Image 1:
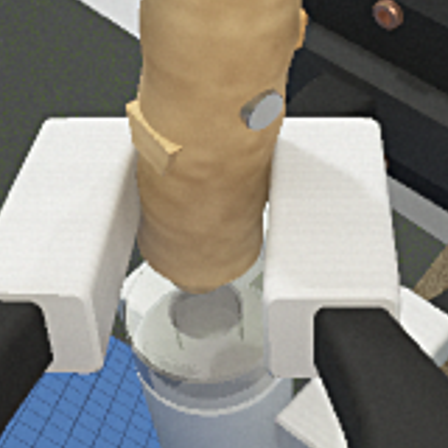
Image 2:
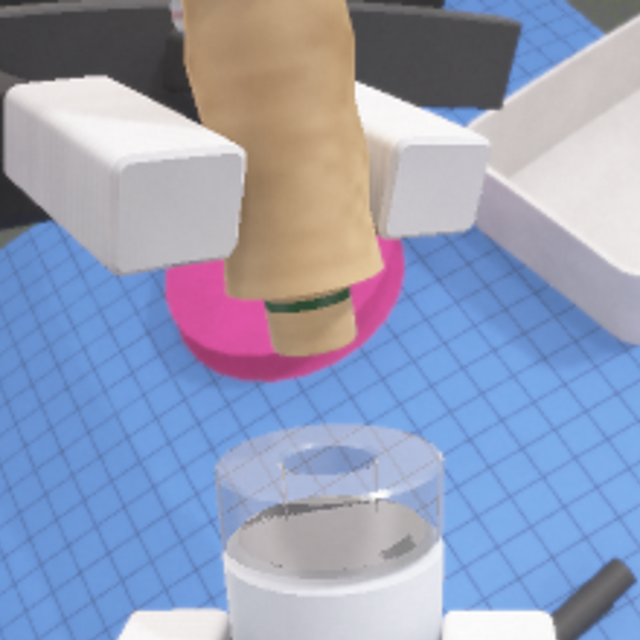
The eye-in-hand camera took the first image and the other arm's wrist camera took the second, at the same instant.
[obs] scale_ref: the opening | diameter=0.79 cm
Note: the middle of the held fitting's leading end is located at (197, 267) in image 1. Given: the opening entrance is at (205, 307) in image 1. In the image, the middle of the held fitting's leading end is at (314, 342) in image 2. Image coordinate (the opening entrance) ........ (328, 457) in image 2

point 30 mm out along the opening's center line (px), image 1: (178, 122)
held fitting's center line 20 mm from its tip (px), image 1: (208, 137)
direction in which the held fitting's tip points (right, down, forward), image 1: [-0.15, 0.64, 0.76]
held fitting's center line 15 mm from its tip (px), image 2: (286, 165)
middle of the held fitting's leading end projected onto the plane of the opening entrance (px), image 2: (319, 453)
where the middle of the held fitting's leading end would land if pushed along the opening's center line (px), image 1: (205, 317)

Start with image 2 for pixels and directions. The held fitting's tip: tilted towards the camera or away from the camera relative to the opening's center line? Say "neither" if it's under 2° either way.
away

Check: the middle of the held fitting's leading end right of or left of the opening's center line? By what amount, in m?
0.001 m left

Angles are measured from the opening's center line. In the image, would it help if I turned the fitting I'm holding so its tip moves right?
No

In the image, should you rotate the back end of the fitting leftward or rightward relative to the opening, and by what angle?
Rightward, 6.7°

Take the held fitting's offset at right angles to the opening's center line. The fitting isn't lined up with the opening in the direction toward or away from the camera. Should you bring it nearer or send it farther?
Nearer

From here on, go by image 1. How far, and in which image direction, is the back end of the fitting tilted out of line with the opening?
7.7° to the right

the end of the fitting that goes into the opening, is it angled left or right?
left
